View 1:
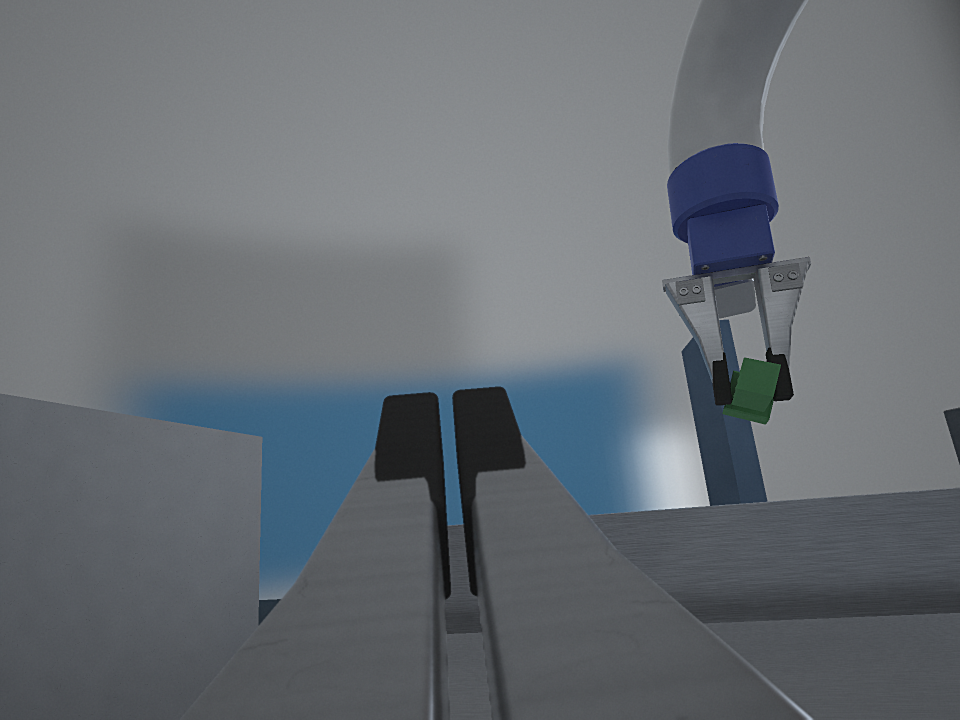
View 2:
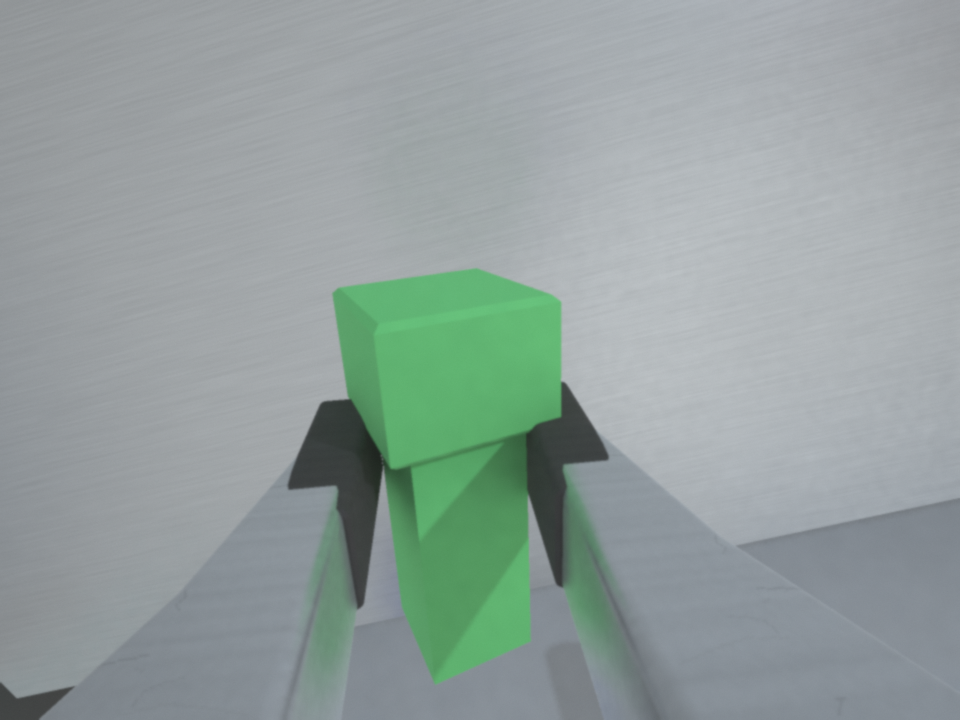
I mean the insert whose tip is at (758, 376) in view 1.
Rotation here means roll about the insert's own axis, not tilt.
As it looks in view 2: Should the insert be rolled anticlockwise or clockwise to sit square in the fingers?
clockwise

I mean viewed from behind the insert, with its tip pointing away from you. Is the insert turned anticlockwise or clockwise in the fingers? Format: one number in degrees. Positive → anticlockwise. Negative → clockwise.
20
